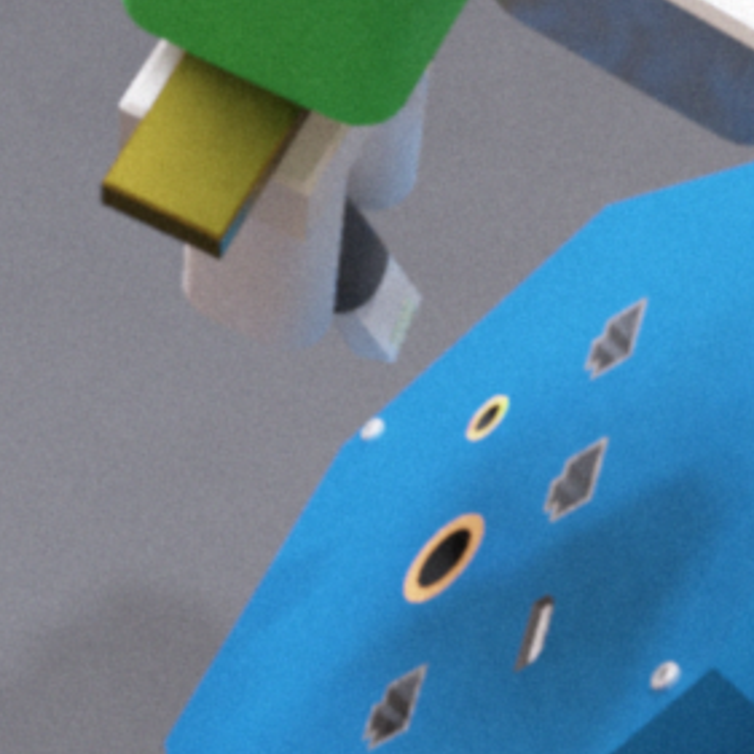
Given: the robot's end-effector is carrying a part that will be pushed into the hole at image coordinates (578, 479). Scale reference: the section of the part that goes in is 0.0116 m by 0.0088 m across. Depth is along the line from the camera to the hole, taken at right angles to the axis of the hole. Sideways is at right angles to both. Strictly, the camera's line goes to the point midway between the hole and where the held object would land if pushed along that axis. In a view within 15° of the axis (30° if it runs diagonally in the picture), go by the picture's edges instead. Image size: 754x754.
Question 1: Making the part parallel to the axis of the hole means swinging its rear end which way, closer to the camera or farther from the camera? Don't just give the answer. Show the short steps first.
If it were straight, the part would be seen about 70° from end-on
It's seen about 41° from end-on
Its rear end leans 70 - 41 = 29° closer to the camera, so its leading end points farther from the camera
Final answer: farther
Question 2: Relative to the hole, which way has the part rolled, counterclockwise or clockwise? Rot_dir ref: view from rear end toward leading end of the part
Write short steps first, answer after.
Across its leading end, its midline runs from (375, 360) to (404, 295)
Matched to the hole, that would run from (388, 360) to (391, 295)
So it's rolled about 21° clockwise
Final answer: clockwise
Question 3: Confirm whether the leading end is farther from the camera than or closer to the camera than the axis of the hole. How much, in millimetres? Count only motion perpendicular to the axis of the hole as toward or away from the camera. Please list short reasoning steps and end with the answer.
Leading end at (390, 327), hole at (578, 479)
Gap along the axis ≈ 29.1 mm
Pushed straight in, it lands at (521, 445)
Its miss has a component of 65.5 px farther from the camera
Scale that way ≈ 2.57 px/mm
Offset = 65.5 / 2.57 = 25.5 mm
Final answer: farther, 25.5 mm
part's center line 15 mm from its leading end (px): (350, 275)
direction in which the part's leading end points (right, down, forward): [0.39, 0.44, 0.81]
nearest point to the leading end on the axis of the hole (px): (443, 358)
